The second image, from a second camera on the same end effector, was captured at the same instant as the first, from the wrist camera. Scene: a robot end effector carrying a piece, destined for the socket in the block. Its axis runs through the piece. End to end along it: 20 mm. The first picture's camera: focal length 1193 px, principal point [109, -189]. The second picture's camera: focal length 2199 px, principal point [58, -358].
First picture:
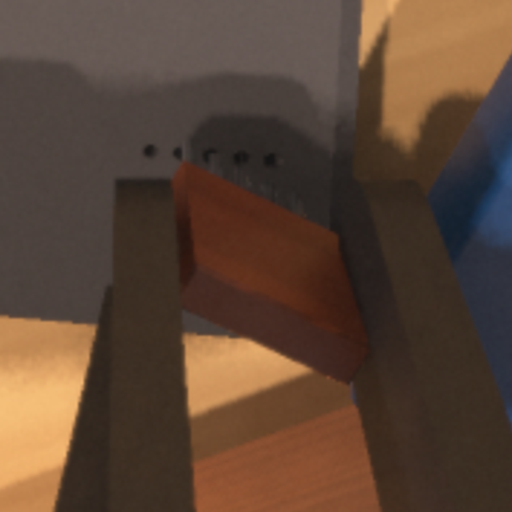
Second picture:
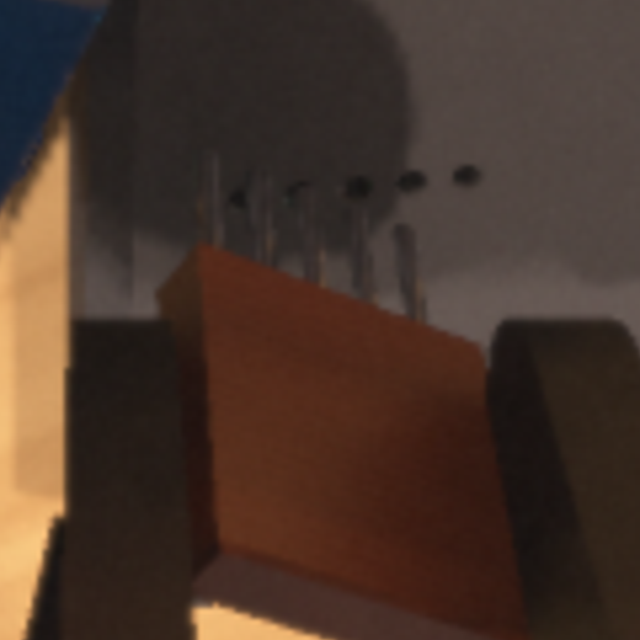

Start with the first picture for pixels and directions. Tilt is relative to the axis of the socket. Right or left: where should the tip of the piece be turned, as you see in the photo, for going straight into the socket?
right

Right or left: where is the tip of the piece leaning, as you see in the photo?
left

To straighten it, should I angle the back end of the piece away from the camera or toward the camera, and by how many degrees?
Away from the camera, 4 degrees

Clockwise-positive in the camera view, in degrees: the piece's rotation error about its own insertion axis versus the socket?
28°

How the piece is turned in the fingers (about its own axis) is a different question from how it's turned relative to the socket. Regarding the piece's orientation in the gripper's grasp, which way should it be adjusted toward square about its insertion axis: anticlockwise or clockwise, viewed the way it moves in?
Anticlockwise

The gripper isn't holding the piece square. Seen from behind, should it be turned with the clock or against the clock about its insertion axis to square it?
It should be turned against the clock.

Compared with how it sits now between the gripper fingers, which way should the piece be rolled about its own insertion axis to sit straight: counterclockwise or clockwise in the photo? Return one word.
counterclockwise

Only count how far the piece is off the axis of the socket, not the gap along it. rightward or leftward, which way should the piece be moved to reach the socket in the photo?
leftward

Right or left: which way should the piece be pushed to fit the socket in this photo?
It should be pushed to the left.

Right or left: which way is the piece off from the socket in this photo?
It's off to the right.

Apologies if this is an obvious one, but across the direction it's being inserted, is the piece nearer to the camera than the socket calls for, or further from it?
further

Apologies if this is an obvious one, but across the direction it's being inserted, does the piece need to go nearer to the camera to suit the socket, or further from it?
nearer

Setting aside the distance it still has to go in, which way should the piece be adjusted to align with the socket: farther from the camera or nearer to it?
Nearer
